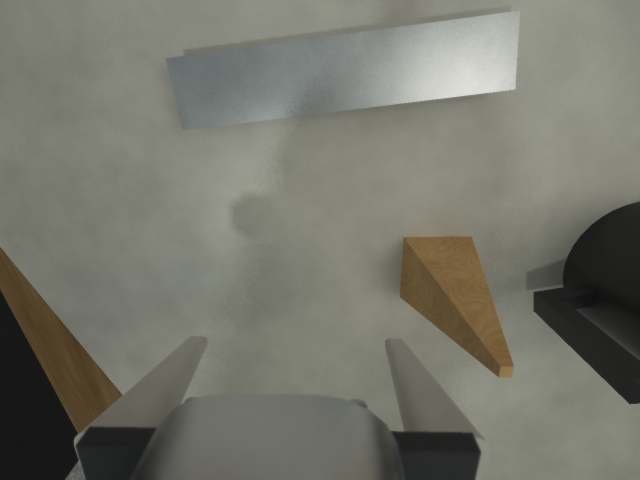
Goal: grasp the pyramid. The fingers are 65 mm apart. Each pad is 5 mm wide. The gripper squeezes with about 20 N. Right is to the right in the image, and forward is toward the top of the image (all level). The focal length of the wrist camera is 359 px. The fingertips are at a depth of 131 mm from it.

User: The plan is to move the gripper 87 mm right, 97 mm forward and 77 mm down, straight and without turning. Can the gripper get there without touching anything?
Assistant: No.
